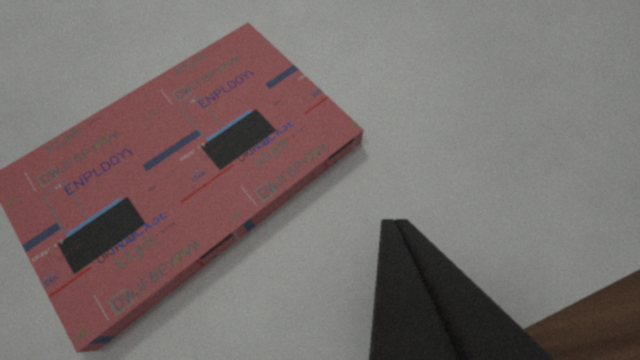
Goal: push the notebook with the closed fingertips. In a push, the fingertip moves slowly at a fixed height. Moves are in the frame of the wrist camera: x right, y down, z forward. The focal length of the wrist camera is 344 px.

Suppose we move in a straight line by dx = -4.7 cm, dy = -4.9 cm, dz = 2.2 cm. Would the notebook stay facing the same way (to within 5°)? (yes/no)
no

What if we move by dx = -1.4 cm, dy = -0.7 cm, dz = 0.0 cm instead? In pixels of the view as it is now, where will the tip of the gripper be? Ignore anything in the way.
(355, 207)
